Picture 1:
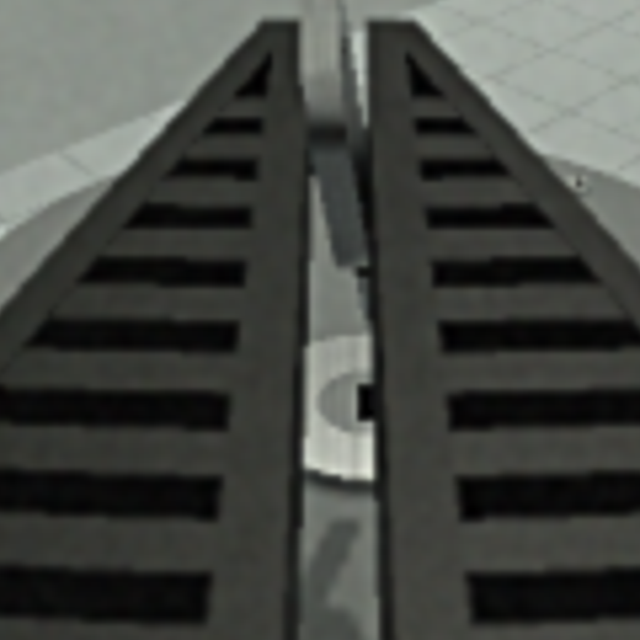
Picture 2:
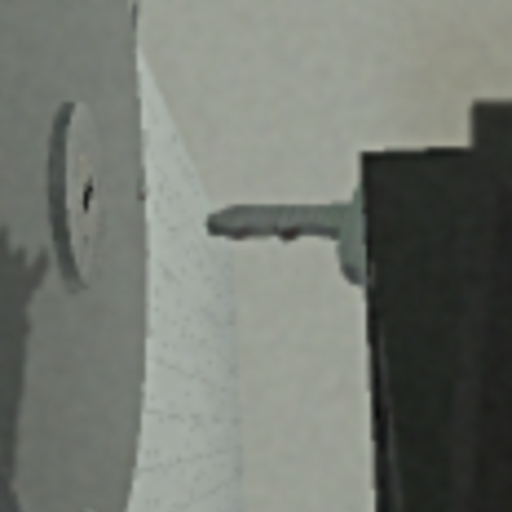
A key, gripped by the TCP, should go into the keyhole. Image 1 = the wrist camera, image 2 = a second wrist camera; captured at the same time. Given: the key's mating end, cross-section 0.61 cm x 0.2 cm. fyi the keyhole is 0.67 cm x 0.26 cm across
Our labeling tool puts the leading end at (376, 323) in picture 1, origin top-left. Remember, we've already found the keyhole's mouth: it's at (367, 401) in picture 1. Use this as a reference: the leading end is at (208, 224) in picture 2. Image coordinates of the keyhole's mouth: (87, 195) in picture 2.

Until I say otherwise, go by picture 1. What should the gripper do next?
Tilt the key's back end 7° right and 16° away from the camera, pivoting on its leading end. Move the key 0.8 mm left and 7.9 mm away from the camera. Then slide it straight in.
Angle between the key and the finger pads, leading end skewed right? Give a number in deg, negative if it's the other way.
8
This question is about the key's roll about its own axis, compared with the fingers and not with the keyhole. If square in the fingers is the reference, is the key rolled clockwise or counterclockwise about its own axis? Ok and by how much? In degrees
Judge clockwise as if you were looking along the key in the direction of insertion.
Unclear from this view: somewhere between 30° clockwise and 8° counterclockwise. I'd look again from closer, or from another side.
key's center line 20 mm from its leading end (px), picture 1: (352, 196)
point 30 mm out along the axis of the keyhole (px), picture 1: (371, 187)
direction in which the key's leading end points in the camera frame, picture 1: [0.13, 0.72, 0.68]
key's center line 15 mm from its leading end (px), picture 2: (315, 223)
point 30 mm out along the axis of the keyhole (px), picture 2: (297, 183)
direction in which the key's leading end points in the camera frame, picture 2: [-0.95, 0.01, 0.30]
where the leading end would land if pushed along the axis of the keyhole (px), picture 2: (79, 231)
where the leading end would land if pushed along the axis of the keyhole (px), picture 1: (373, 446)
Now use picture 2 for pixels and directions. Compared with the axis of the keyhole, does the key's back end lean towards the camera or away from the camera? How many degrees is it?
17° towards
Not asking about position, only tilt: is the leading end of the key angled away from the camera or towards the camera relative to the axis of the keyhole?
away
